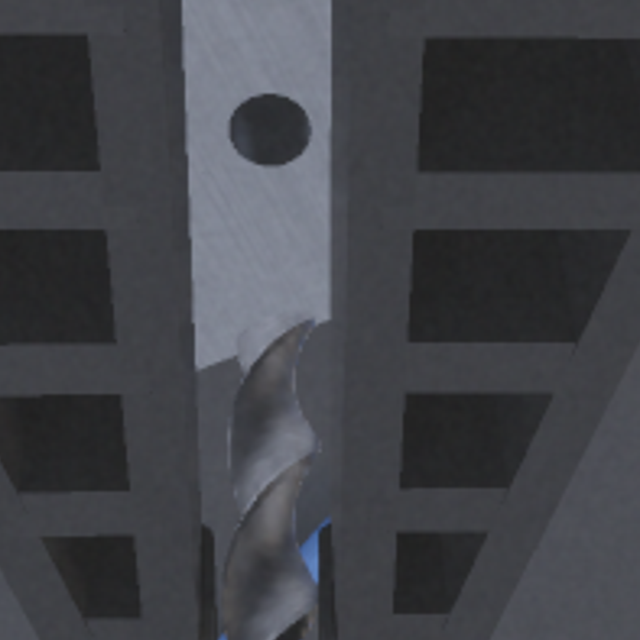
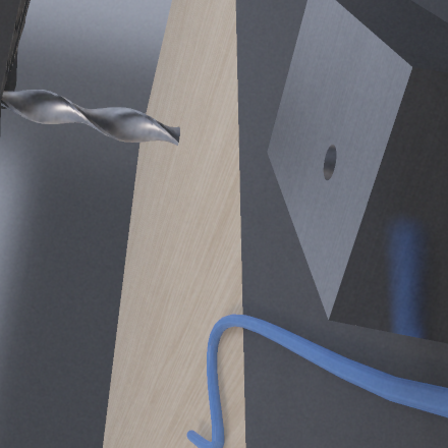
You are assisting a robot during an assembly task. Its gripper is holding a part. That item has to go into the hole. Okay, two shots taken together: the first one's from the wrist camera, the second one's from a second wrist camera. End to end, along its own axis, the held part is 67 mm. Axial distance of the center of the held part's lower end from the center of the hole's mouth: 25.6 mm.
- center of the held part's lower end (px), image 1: (275,332)
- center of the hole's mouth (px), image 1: (270,130)
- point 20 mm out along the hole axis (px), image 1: (273,284)
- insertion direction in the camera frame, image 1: [-0.07, -0.72, 0.69]
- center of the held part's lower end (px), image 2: (178,136)
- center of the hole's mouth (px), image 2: (329,162)
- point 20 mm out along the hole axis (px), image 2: (211,141)
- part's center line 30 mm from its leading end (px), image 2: (9,99)
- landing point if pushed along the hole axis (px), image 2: (329,162)
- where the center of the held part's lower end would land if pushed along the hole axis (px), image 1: (270,130)

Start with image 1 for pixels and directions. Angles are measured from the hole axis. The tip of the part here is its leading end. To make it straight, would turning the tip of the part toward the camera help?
Yes

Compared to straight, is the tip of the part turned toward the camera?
No

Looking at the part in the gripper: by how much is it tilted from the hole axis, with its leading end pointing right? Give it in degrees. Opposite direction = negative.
1
